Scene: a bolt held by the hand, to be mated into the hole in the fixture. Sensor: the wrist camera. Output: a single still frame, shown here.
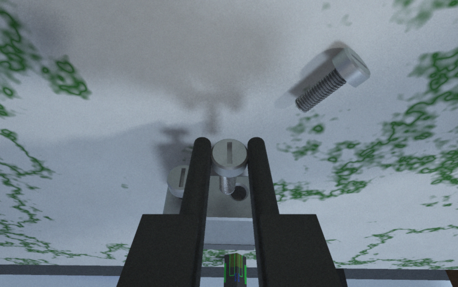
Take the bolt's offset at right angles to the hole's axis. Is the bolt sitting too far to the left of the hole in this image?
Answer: Yes
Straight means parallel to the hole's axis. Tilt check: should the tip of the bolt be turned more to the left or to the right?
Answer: right
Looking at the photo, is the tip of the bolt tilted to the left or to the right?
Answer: To the left.
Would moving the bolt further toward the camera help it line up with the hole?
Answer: No
